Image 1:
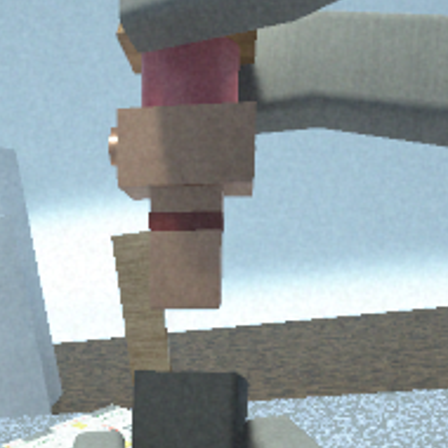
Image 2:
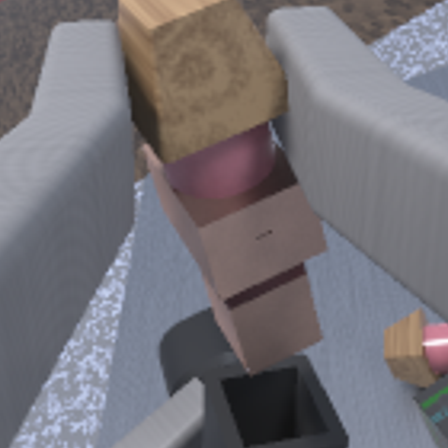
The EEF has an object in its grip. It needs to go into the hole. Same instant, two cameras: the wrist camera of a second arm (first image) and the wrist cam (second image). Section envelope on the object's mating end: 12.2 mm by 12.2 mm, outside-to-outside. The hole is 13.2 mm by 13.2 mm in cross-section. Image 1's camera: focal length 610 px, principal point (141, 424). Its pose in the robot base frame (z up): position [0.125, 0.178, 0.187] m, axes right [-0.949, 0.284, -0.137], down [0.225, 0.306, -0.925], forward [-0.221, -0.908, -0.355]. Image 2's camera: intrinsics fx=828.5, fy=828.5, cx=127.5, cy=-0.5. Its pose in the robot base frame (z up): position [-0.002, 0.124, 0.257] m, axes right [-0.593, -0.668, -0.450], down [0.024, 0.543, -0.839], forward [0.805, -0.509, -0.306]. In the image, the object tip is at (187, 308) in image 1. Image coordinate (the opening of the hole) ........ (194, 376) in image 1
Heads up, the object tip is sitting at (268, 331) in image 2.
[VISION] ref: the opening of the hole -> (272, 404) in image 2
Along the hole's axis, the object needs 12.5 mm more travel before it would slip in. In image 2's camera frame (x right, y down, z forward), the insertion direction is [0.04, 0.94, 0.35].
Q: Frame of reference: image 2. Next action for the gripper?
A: Tilt the object's tail end 13 deg to the right and 5 deg further from the camera, pivoting on its tip. Turn it 8 deg clockwise, as seen from its tail end. Shift the object 0.8 mm to the right and 1.8 mm nearer to the camera. Then guide it straight in.

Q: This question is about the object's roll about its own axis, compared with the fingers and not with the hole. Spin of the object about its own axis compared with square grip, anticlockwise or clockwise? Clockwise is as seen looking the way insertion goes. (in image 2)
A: Anticlockwise
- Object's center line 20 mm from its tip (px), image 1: (188, 193)
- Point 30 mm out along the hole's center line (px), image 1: (203, 213)
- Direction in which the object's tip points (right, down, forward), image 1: [0.01, 0.98, 0.21]
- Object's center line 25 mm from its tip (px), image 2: (231, 201)
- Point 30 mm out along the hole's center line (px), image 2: (275, 243)
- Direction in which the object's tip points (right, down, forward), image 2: [0.27, 0.88, 0.38]
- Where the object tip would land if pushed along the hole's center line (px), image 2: (267, 394)
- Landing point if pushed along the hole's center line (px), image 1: (183, 376)

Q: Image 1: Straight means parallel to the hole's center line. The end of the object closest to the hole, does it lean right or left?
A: It leans right.

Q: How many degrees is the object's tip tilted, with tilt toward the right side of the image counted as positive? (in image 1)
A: 2°
